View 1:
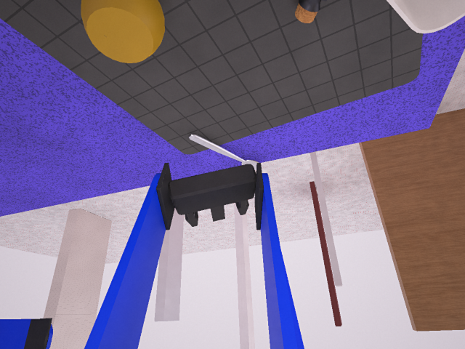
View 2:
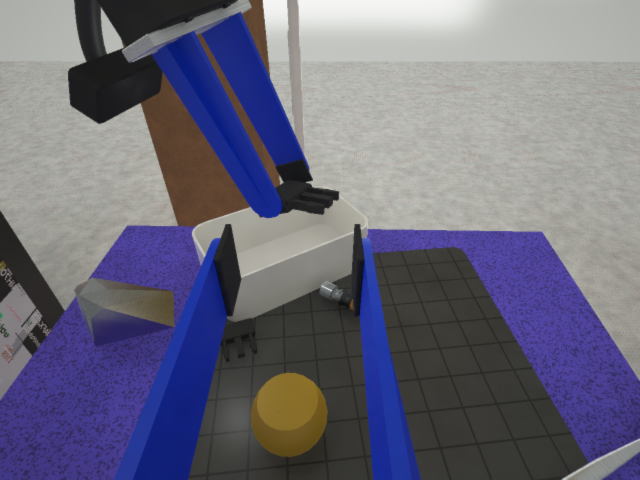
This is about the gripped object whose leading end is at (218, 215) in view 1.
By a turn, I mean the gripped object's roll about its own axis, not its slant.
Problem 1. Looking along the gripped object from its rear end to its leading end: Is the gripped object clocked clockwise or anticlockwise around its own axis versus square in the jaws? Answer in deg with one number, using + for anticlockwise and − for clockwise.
14
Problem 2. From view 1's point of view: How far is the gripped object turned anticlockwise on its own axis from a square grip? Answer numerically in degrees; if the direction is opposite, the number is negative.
14
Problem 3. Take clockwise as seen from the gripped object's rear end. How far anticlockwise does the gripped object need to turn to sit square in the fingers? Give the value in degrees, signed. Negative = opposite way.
-14
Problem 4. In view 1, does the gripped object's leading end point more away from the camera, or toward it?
away
